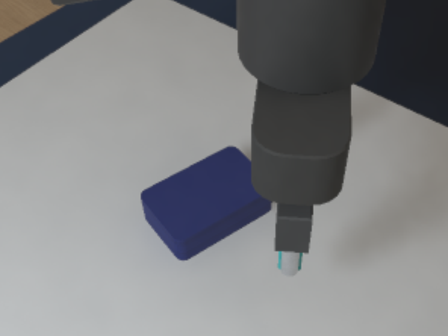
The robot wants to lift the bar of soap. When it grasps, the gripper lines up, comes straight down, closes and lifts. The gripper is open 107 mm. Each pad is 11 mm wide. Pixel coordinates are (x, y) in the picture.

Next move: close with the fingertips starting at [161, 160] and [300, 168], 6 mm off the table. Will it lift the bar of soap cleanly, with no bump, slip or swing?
No.
